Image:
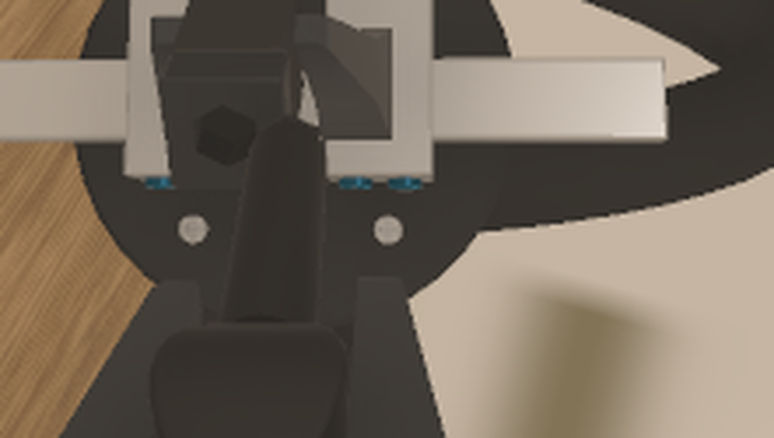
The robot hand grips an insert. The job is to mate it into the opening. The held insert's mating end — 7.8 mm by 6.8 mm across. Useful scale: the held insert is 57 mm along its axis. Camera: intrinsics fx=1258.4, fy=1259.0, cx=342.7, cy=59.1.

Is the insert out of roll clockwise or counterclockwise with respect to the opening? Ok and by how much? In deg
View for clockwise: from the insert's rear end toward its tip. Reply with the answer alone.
0°
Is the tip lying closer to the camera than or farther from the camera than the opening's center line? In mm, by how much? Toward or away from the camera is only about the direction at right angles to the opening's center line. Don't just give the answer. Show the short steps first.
Tip at (290, 142), opening at (225, 136)
Gap along the axis ≈ 2.4 mm
Pushed straight in, it lands at (292, 131)
Its miss has a component of 18.1 px closer to the camera
Scale that way ≈ 7.45 px/mm
Offset = 18.1 / 7.45 = 2.4 mm
So: Closer, 2.4 mm
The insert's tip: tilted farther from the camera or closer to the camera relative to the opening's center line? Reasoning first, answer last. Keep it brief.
Tip at (290, 142)
30 mm back along its center line: (271, 303)
If it were straight, that would be at (262, 318)
The difference has a component of 16.7 px closer to the camera
At about 8.66 px/mm, that's 16.7 / 8.66 = 1.9 mm
Its rear end leans asin(1.9 / 30) = 4° that way, so its tip points farther from the camera
So: Farther
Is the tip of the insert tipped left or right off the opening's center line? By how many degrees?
Left, 1°
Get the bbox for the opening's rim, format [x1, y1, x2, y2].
[192, 107, 257, 165]
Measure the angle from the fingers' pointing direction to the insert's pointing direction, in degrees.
4°
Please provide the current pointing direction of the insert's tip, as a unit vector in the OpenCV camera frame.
[0.02, -0.42, 0.91]
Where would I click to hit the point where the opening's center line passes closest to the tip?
(222, 147)
